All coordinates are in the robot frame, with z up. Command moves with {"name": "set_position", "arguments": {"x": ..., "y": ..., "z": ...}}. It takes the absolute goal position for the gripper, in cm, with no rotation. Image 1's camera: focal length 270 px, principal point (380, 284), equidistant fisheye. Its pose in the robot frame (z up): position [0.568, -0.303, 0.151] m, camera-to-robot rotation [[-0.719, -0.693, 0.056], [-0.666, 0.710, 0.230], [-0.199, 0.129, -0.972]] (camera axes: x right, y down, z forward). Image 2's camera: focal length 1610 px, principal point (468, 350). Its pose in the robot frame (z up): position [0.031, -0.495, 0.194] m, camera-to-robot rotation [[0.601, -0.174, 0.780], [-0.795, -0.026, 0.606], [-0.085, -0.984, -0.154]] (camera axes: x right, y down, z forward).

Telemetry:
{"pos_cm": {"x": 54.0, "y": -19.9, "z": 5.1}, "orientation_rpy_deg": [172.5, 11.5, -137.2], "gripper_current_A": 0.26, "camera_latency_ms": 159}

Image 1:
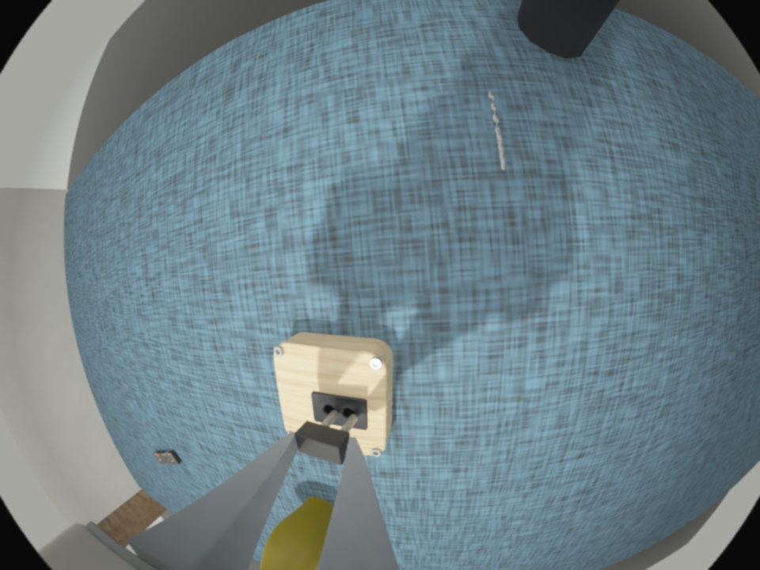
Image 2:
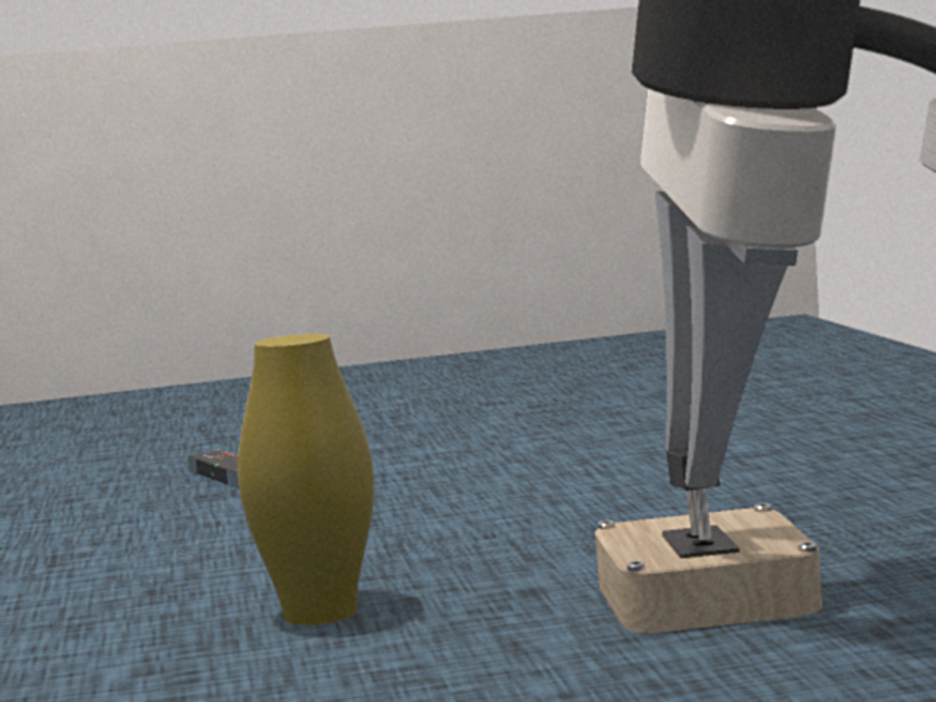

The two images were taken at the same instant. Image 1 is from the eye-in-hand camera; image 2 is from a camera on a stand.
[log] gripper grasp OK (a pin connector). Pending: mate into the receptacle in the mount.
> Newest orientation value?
[172.5, 11.5, -137.2]
